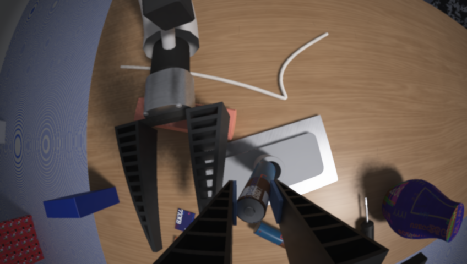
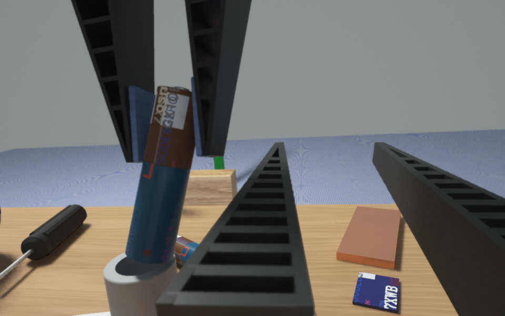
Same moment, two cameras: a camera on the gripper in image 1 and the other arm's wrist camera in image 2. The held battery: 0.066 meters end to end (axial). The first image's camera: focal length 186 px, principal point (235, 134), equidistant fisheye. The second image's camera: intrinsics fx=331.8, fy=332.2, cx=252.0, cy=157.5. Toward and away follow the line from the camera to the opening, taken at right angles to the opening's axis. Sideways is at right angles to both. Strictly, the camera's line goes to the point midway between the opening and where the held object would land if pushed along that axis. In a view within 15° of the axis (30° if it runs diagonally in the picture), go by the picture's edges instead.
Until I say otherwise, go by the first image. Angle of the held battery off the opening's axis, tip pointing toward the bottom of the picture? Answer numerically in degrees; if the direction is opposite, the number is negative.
-14
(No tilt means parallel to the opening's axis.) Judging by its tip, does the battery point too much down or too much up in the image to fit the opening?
up
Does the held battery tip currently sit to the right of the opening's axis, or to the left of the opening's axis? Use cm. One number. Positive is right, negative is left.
-0.55
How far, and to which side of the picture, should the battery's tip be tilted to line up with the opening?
13° to the left
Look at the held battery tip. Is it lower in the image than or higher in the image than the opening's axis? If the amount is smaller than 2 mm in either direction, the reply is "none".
none
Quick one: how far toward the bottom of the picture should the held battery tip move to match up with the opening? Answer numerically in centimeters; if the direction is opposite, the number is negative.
0.15
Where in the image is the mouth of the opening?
(270, 171)
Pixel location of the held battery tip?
(265, 170)
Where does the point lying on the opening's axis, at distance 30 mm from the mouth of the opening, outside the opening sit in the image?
(275, 176)
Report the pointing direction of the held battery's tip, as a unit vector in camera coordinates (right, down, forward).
[0.28, -0.17, 0.94]
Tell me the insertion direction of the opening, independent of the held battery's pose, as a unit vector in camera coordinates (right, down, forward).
[0.07, 0.07, 1.00]
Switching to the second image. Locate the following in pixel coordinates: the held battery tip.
(149, 255)
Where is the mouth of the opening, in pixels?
(140, 262)
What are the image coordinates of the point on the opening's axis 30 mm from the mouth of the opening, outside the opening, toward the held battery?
(129, 191)
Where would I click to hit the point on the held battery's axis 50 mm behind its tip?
(174, 129)
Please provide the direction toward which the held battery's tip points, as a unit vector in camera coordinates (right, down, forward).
[-0.20, 0.98, 0.02]
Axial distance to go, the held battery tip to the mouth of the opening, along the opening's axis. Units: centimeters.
0.43 cm
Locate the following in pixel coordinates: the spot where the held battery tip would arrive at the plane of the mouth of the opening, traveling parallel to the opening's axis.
(150, 265)
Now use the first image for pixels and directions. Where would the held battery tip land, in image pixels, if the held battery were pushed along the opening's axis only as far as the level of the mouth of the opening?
(264, 169)
